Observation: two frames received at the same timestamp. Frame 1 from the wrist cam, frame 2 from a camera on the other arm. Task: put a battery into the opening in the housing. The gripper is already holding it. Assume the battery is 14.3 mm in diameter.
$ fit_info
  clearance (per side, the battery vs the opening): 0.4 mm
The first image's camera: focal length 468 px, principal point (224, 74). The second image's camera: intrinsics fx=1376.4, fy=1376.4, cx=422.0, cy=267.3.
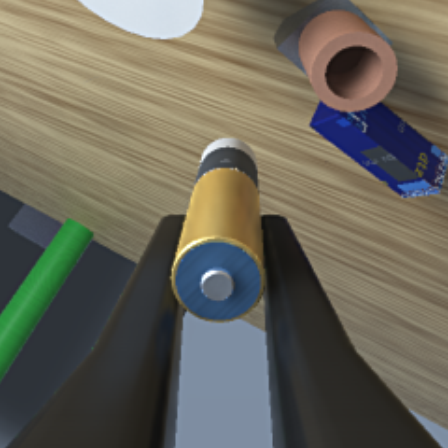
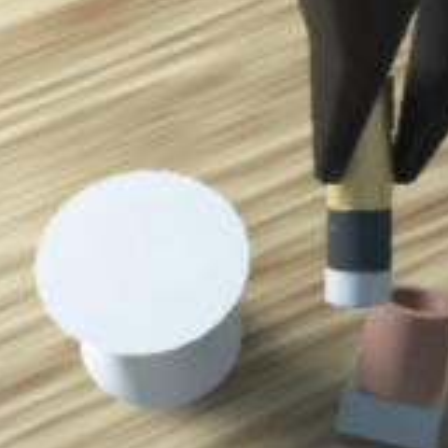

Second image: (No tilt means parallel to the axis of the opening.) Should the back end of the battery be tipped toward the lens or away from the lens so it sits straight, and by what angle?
Toward the lens, 8.3°
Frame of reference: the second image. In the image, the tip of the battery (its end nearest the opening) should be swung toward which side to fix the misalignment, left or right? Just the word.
left
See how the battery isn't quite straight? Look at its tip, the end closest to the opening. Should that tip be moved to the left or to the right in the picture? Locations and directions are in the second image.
Left
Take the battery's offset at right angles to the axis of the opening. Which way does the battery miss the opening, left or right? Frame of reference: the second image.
left
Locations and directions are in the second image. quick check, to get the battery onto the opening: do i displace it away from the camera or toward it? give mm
away from the camera, 36.4 mm
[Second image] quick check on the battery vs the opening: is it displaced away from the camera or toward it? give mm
toward the camera, 36.4 mm
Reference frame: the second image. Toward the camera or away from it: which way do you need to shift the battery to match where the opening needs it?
Away
